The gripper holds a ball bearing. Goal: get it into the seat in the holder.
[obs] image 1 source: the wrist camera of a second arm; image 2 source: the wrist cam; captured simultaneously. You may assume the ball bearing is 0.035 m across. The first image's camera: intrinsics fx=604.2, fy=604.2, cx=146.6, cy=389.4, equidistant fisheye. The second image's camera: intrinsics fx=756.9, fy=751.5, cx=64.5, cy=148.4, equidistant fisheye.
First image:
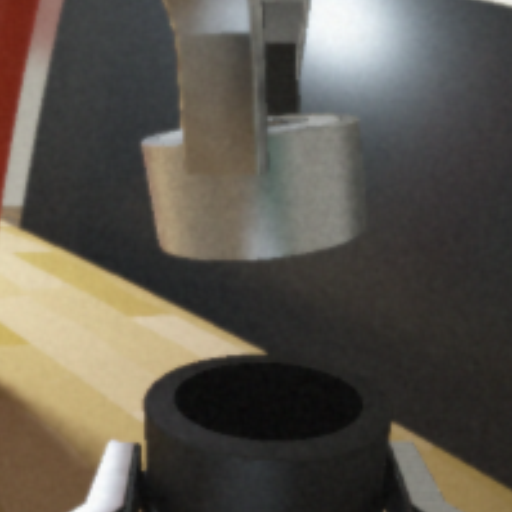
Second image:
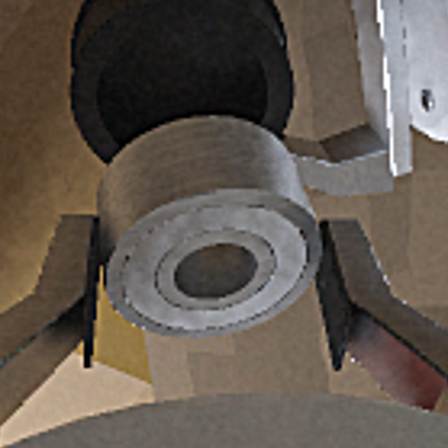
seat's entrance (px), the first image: (268, 396)
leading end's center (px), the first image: (262, 228)
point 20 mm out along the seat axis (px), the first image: (272, 290)
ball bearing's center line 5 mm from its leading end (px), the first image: (259, 199)
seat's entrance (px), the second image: (182, 99)
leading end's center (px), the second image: (197, 197)
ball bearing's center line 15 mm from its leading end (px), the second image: (213, 261)
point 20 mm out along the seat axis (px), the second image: (186, 153)
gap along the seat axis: 31.2 mm
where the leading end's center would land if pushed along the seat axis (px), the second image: (189, 105)
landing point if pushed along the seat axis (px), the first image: (258, 398)
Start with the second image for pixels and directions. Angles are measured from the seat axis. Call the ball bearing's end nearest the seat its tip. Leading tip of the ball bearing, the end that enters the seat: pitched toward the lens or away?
Toward the lens
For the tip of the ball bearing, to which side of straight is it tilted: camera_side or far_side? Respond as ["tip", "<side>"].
["tip", "camera_side"]
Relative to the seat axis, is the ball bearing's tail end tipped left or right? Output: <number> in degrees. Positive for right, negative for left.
7
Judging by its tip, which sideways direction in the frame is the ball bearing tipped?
Left
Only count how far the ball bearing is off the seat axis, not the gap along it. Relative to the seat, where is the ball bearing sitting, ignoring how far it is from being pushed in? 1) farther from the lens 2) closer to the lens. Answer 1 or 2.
1
